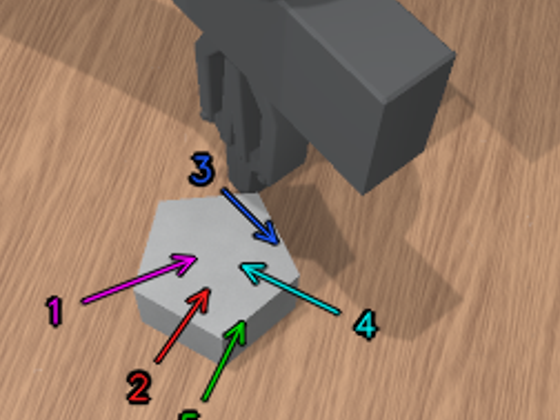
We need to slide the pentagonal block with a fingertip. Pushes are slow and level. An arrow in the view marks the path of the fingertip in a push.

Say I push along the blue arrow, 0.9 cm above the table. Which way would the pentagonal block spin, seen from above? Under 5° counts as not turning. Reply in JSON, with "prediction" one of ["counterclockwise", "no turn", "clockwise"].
{"prediction": "clockwise"}
